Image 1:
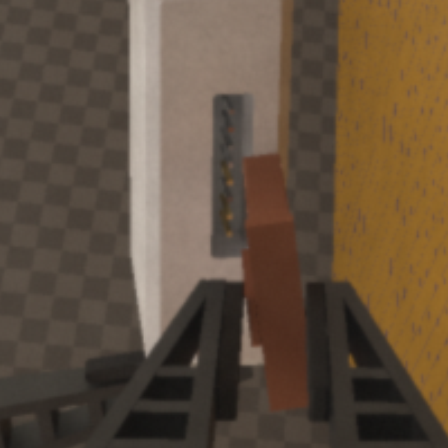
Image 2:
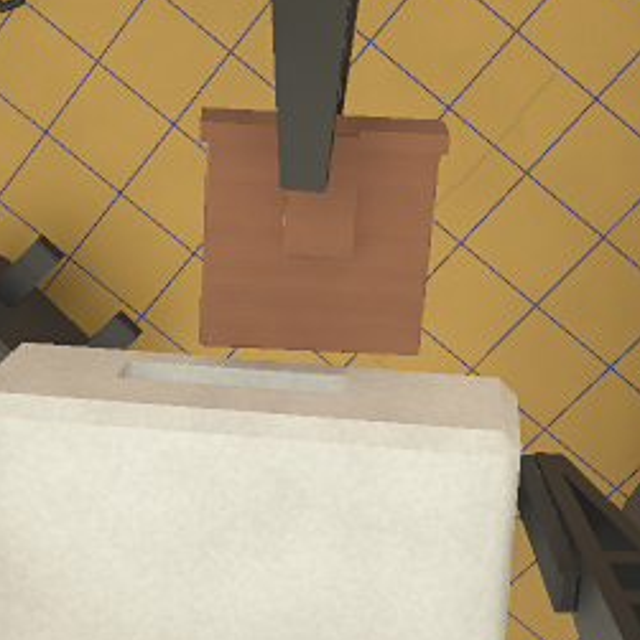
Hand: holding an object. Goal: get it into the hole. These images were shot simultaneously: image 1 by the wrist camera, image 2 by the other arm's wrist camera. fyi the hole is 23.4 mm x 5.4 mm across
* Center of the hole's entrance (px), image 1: (232, 177)
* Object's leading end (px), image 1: (270, 233)
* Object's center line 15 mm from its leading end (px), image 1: (277, 283)
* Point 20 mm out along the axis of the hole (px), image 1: (254, 234)
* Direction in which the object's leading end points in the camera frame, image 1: [-0.10, -0.34, 0.93]
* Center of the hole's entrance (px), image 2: (233, 377)
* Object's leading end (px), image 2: (308, 342)
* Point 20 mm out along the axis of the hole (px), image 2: (239, 187)
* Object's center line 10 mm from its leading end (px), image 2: (315, 253)
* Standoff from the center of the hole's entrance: 3 mm
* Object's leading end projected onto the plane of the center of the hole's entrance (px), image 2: (307, 366)
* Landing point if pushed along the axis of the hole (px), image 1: (267, 225)
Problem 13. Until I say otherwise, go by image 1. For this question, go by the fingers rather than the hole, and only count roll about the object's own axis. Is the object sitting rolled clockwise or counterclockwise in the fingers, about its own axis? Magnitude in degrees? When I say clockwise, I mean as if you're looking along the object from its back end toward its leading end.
8° counterclockwise
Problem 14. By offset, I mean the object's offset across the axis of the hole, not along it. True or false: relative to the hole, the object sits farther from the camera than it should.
True
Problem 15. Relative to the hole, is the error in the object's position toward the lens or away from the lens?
Away from the lens
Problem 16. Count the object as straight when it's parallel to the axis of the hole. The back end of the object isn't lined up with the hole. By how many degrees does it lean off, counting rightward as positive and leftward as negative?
-6°
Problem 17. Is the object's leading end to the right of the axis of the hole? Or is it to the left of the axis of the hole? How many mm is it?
2 mm right
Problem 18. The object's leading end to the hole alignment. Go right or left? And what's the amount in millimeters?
2 mm left
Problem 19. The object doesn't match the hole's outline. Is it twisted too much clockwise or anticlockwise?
anticlockwise
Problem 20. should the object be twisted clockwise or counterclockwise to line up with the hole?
clockwise
